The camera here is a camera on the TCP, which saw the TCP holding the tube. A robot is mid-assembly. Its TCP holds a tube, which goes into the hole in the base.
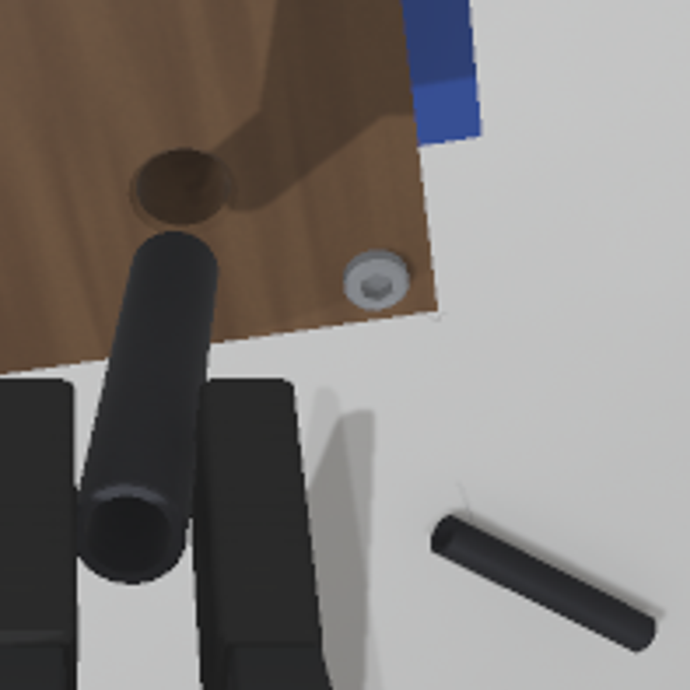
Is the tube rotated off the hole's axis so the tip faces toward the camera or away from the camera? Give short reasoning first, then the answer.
Tip at x=174, y=272
30 mm back along its center line: x=149, y=415
If it were straight, that would be at x=179, y=510
The difference has a component of 83.6 px toward the camera
At about 9.63 px/mm, that's 83.6 / 9.63 = 8.7 mm
Its back end leans asin(8.7 / 30) = 17° that way, so its tip points away from the camera
So: away

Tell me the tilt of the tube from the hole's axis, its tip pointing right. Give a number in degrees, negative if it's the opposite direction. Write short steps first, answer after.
Tip at x=174, y=272
30 mm back along its center line: x=149, y=415
If it were straight, that would be at x=179, y=510
The difference has a component of 27.0 px left
At about 13.2 px/mm, that's 27.0 / 13.2 = 2.0 mm
Its back end leans asin(2.0 / 30) = 4° that way, so its tip points right
So: 4

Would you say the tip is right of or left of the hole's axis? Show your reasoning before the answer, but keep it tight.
Tip at x=174, y=272, hole at x=182, y=192
Gap along the axis ≈ 12.4 mm
Pushed straight in, it lands at x=172, y=191
Its miss has a component of 10.2 px left
Scale that way ≈ 10.76 px/mm
Offset = 10.2 / 10.76 = 0.9 mm
So: left
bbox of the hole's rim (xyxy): [136, 153, 229, 230]
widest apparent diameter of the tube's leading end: 88 px
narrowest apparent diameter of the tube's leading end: 82 px
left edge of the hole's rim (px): x=136, y=193
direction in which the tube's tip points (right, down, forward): [0.12, -0.41, 0.90]
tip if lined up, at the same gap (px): x=185, y=273
